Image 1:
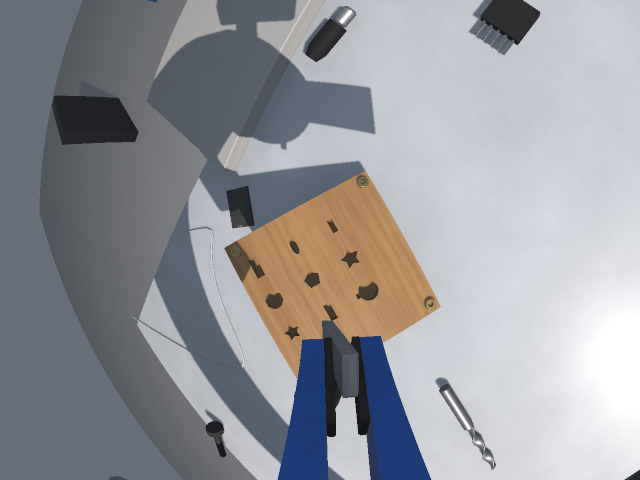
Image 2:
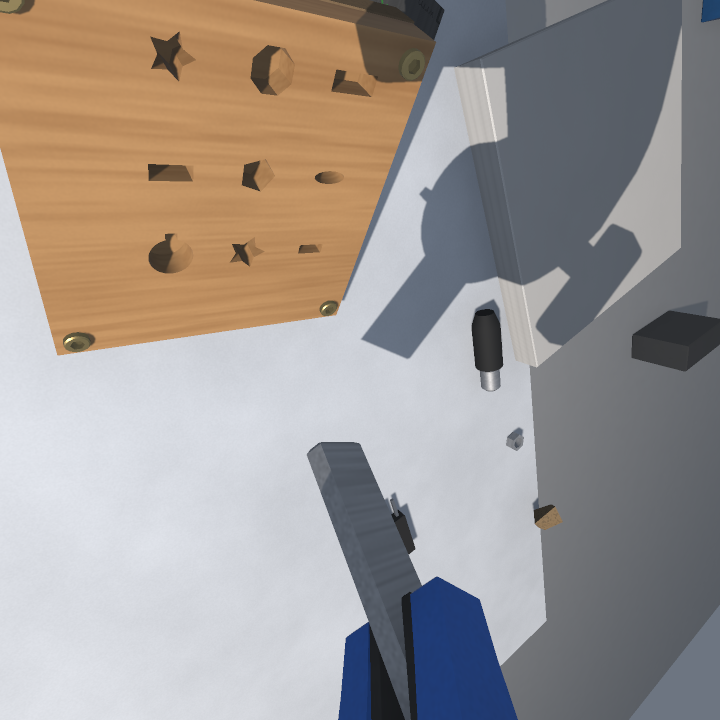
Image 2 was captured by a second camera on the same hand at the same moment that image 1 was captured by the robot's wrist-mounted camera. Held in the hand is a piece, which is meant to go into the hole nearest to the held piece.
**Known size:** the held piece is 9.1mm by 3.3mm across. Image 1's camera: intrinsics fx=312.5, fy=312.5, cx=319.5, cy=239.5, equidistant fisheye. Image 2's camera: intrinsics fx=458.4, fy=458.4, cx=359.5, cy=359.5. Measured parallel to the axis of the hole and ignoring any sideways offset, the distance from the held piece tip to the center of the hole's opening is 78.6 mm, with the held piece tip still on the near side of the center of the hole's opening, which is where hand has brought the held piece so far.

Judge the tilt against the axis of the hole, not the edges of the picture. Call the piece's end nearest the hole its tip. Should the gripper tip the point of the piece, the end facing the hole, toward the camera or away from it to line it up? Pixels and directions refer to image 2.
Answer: Away from it
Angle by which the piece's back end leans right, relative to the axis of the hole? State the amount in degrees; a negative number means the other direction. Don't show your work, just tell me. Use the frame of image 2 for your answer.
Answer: -4
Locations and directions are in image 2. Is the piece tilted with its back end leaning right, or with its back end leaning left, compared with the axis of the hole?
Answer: Left
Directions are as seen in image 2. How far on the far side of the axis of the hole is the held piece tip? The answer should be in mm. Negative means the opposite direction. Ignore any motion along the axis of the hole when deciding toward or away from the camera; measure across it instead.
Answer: +1
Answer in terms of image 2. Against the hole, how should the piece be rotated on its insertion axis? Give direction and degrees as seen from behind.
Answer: Anticlockwise 27°
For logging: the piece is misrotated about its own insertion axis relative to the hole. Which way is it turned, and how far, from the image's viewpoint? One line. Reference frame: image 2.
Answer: clockwise 27 degrees
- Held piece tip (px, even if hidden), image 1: (327, 334)
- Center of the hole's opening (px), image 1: (330, 311)
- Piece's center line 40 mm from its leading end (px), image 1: (350, 376)
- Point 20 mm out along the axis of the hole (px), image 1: (332, 317)
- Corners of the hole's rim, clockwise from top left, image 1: (323, 306), (329, 302), (338, 317), (331, 321)
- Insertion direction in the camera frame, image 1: [-0.01, 0.09, 1.00]
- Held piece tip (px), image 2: (333, 445)
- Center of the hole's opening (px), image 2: (171, 173)
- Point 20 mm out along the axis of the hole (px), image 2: (194, 225)
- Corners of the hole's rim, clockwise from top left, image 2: (148, 163), (193, 165), (193, 181), (148, 180)
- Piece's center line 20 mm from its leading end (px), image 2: (386, 577)
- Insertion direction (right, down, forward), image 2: [-0.45, -0.75, 0.48]
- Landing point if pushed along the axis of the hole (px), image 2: (194, 166)
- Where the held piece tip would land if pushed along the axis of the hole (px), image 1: (323, 305)
